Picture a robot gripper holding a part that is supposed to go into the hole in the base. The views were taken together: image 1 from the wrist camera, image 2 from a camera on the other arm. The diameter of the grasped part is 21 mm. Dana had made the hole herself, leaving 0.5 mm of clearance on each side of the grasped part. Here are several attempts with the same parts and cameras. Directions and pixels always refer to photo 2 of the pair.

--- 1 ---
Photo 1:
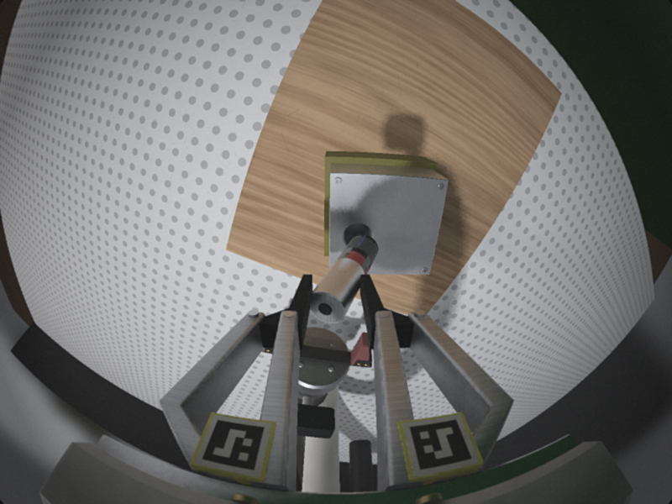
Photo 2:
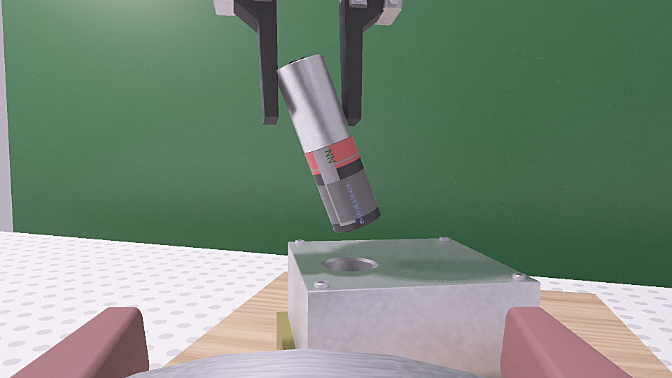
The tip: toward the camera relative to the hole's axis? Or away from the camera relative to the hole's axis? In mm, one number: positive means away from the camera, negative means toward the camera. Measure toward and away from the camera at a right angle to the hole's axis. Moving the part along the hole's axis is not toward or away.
0.7

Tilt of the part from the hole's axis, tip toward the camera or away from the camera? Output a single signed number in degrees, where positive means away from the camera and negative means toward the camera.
4.9

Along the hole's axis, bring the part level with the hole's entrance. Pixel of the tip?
(356, 263)

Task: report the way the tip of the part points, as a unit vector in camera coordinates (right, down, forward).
[0.35, 0.92, 0.15]

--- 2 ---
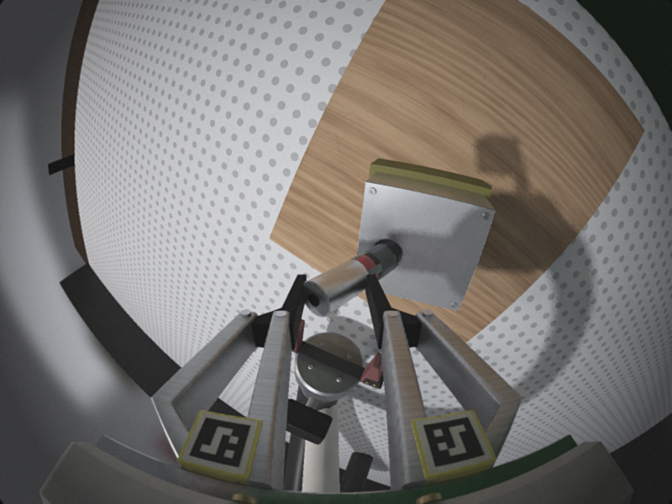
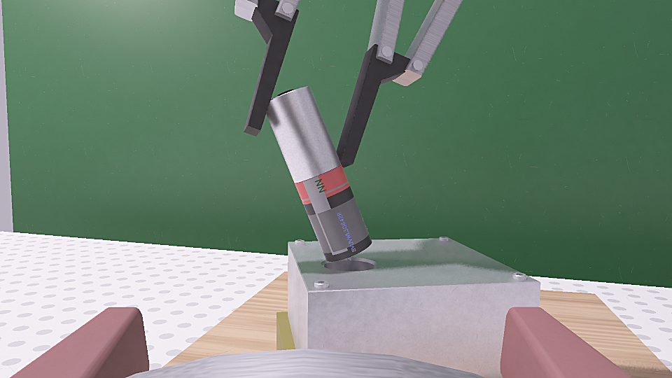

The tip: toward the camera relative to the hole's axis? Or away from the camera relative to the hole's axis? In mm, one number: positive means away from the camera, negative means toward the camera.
0.0

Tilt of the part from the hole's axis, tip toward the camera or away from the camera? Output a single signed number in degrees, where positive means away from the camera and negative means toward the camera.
2.1

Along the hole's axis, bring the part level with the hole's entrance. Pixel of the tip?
(349, 263)

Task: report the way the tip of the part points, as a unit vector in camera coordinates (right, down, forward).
[0.37, 0.92, 0.11]

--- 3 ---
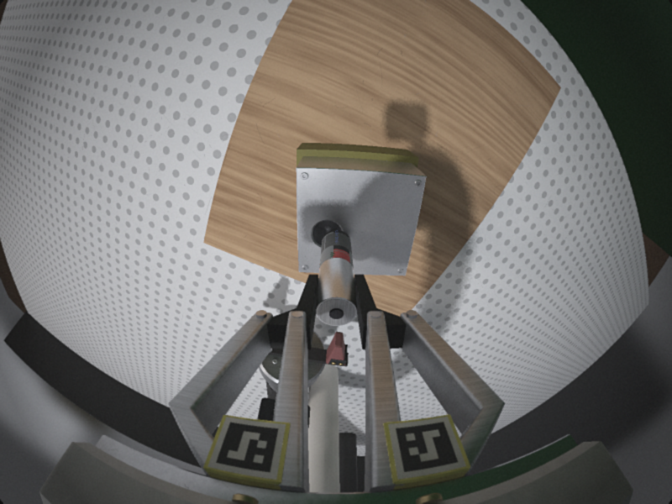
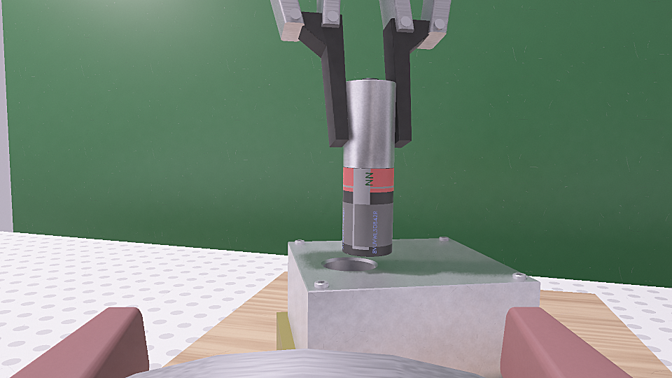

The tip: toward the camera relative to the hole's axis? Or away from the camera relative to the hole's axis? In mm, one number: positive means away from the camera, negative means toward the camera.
-1.4

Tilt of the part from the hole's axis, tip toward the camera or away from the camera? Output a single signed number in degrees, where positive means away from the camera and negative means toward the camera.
0.0

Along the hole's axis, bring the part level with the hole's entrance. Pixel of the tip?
(366, 265)

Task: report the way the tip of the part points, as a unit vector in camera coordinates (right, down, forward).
[-0.01, 1.00, 0.09]

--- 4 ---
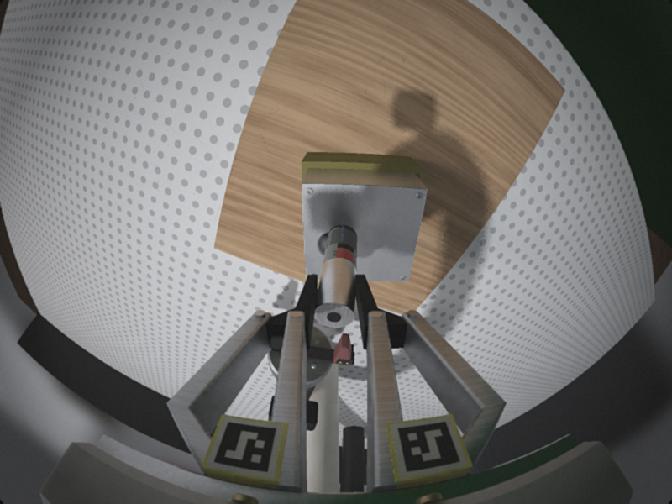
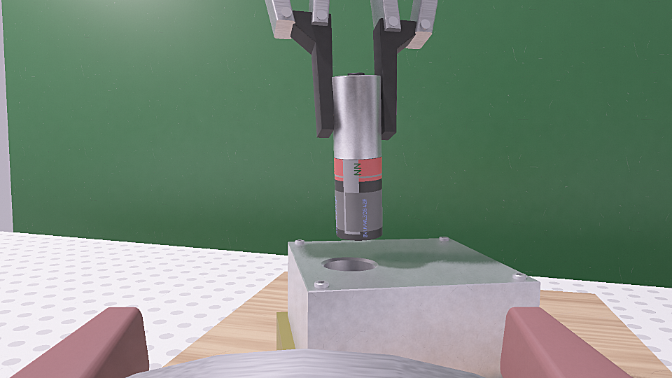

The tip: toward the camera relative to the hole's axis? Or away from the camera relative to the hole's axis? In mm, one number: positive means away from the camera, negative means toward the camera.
14.7

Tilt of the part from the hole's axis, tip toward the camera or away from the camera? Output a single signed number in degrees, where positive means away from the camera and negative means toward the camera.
5.1

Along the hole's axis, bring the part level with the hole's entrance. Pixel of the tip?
(359, 256)

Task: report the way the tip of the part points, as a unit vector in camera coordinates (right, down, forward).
[0.03, 0.98, 0.18]

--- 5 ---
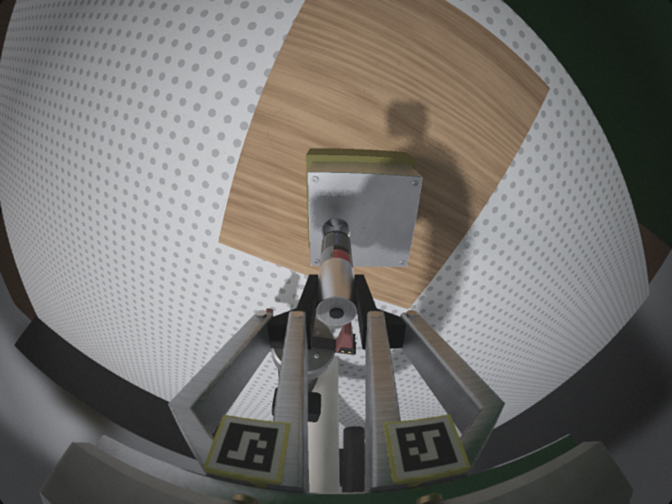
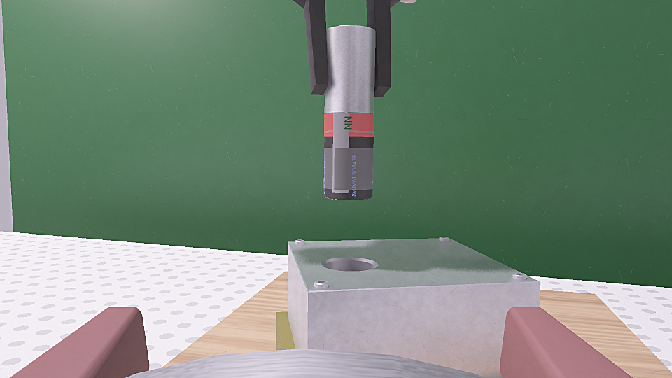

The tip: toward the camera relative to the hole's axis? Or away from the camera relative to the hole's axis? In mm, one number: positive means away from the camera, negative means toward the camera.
4.7

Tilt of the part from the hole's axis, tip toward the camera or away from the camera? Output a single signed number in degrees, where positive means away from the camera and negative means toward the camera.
-0.6

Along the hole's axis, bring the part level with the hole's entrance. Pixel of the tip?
(347, 261)

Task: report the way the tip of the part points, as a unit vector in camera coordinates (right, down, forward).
[-0.01, 1.00, 0.08]
